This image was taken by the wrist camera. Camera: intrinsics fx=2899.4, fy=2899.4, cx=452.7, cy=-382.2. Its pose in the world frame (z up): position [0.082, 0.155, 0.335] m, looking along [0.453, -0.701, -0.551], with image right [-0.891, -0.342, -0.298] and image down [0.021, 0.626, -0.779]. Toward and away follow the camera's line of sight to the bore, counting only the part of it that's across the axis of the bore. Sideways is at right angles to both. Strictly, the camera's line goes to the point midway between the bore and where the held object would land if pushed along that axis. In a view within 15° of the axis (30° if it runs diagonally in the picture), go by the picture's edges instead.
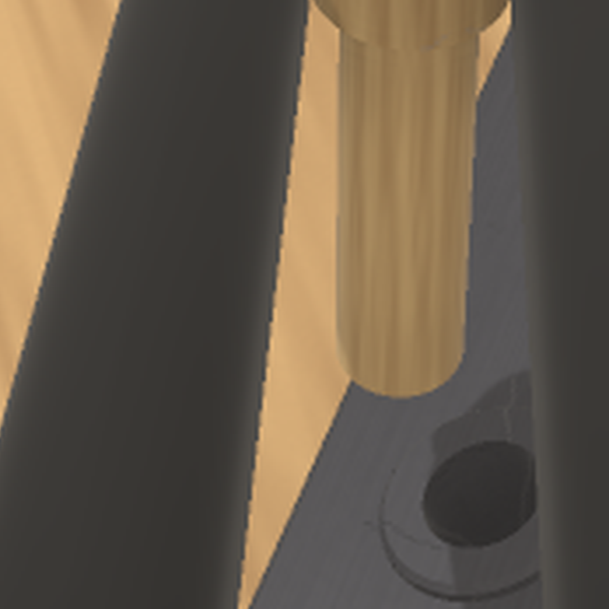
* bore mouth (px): (482, 493)
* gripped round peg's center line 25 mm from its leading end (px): (409, 38)
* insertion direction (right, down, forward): [0.30, 0.78, 0.55]
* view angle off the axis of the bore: 41°
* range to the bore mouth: 17.8 cm
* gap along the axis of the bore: 12.0 mm
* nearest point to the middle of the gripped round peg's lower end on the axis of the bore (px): (420, 362)
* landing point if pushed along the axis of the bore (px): (462, 482)

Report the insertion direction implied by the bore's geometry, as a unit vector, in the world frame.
[0.00, 0.00, -1.00]

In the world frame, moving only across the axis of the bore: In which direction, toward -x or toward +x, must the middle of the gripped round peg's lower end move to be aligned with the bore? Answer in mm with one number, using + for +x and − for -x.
-1.6

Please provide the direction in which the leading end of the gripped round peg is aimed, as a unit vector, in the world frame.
[0.32, 0.09, -0.94]

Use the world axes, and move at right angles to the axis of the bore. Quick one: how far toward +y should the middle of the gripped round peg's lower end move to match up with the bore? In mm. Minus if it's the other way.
0.6

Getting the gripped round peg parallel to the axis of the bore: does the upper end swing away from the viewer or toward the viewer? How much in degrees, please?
away, 8°

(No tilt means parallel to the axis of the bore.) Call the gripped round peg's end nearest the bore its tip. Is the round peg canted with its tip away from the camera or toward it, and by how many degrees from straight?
Tip away from the camera, 8°

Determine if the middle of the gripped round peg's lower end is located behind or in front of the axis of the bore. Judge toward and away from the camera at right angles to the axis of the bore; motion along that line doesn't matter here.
behind

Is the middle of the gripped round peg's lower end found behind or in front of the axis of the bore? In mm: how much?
behind, 1.5 mm

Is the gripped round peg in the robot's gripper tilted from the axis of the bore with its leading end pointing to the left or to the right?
left

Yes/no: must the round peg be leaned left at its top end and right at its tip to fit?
yes

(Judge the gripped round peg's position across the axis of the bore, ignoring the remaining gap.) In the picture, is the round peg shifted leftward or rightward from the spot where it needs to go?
It's shifted leftward.

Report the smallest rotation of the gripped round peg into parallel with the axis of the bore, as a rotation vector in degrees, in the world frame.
[-5, 18, 0]
